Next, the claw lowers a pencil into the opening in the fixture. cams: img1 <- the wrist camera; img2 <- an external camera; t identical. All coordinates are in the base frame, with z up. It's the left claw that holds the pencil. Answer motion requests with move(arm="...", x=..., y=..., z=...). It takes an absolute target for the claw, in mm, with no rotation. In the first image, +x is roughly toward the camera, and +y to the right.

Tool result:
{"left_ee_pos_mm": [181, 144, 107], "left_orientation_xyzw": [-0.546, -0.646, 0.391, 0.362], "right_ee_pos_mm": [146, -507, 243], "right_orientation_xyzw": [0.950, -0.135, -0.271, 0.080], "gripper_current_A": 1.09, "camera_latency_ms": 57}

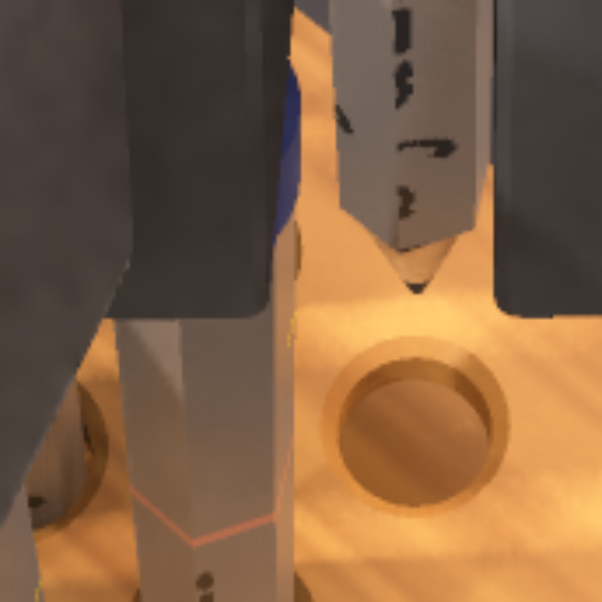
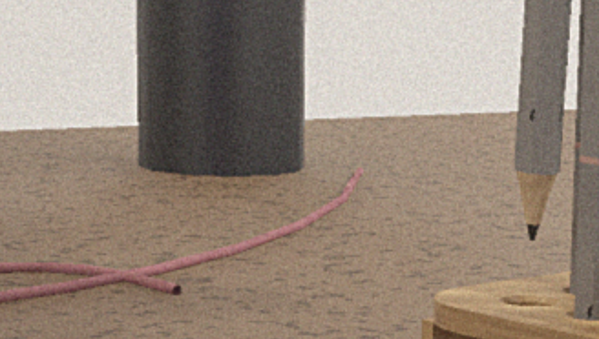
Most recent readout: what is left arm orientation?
[-0.546, -0.646, 0.391, 0.362]
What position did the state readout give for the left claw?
[181, 144, 107]
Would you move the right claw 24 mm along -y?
move(arm="right", x=146, y=-531, z=243)
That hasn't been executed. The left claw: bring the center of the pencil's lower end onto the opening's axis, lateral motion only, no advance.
move(arm="left", x=185, y=145, z=107)
